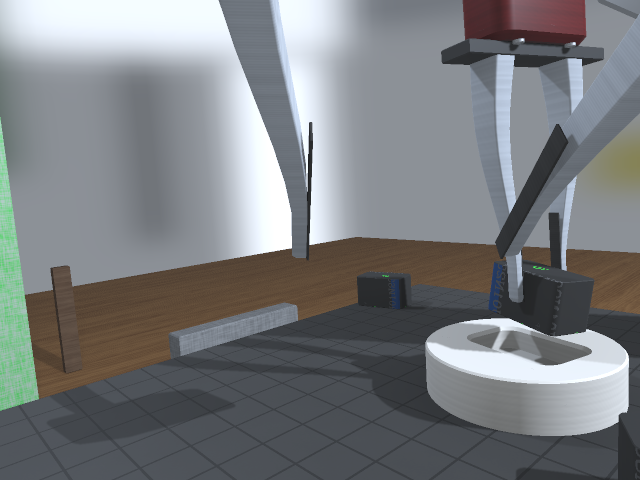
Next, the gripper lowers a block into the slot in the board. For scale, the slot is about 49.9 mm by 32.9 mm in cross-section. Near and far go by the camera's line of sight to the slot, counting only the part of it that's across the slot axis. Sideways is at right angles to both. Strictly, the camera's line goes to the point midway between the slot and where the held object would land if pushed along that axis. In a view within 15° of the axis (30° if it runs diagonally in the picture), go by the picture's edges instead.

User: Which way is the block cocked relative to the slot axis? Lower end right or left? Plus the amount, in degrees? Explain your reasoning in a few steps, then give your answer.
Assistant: Lower end at (534, 319)
20 mm back along its center line: (540, 280)
If it were straight, that would be at (533, 279)
The difference has a component of 6.1 px right
At about 2.23 px/mm, that's 6.1 / 2.23 = 2.7 mm
Its top leans asin(2.7 / 20) = 8° that way, so its lower end points left
Answer: left, 8°

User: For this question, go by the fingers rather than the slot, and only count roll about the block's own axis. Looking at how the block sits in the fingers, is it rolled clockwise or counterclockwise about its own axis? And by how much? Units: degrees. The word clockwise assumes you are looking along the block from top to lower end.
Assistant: clockwise, 3°

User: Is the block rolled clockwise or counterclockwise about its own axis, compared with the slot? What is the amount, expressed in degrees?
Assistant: clockwise, 3°

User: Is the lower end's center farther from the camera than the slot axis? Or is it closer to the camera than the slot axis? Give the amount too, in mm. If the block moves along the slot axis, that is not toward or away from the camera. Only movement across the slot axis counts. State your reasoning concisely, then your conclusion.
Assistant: Lower end at (534, 319), slot at (525, 343)
Gap along the axis ≈ 10.7 mm
Pushed straight in, it lands at (534, 340)
Its miss has a component of 3.9 px farther from the camera
Scale that way ≈ 0.65 px/mm
Offset = 3.9 / 0.65 = 6.0 mm
Answer: farther, 6.0 mm

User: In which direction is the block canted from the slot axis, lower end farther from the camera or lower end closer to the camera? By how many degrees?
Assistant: farther, 1°

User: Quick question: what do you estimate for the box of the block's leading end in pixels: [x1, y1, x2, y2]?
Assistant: [484, 304, 589, 337]

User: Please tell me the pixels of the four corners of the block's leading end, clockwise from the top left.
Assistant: (484, 308), (520, 304), (589, 331), (551, 337)

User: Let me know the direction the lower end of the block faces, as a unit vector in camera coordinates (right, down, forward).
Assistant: [-0.06, 0.98, 0.18]
